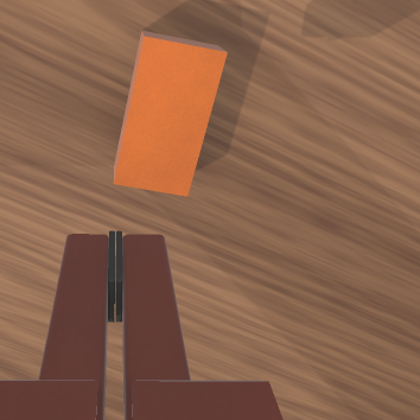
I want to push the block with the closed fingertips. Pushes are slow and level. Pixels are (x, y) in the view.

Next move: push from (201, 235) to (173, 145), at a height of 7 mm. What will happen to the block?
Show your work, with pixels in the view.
In the view, it goes mostly up.
The center of mass is at (165, 115).
The push's line passes through the center of mass.
Pushing up, through the center of mass, slides it with almost no turn.
Answer: It slides along with almost no turn.
